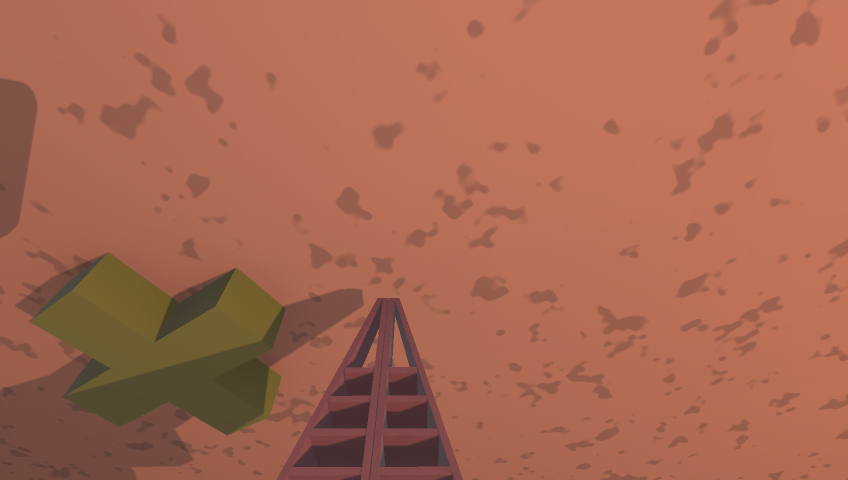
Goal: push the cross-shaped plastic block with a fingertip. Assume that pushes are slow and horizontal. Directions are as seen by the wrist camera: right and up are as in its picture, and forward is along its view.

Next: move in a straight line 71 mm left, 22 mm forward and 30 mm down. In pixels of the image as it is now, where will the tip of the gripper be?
(187, 385)

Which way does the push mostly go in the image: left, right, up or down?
left

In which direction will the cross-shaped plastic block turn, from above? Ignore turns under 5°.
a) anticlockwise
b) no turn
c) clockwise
c

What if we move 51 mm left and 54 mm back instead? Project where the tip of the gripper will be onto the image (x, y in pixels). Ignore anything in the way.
(62, 356)
